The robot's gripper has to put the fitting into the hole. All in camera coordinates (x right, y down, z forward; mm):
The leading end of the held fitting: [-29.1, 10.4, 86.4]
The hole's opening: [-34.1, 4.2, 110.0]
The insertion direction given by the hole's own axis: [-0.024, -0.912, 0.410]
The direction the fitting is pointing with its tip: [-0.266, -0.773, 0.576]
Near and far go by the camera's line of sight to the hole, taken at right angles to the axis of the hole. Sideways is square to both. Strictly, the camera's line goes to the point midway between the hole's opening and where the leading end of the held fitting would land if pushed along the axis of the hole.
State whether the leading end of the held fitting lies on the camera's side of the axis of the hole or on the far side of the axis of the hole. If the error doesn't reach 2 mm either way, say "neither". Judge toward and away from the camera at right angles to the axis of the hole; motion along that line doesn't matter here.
Camera's side

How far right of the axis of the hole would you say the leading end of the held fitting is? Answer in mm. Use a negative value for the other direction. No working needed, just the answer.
-2

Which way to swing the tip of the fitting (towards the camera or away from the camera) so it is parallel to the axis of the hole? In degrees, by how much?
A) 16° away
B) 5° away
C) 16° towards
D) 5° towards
C

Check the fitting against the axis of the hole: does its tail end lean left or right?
Right
